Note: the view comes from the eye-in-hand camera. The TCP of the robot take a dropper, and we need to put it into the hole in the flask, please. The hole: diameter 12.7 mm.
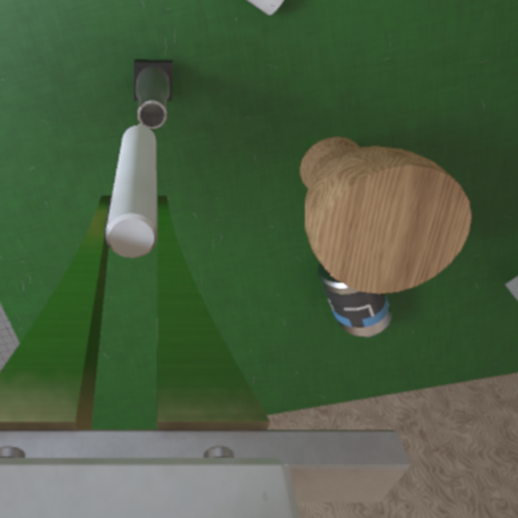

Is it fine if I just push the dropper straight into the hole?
Not yet. Shift the dropper 6 mm right. Then slide it straight in.
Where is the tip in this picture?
[140, 124]
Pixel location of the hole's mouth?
[152, 115]
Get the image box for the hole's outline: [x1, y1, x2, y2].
[140, 103, 164, 126]
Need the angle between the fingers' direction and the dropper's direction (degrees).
13 degrees
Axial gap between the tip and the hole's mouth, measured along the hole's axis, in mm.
18 mm
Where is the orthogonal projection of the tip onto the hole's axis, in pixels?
[151, 126]
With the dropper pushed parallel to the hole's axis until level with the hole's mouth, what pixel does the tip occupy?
[141, 113]
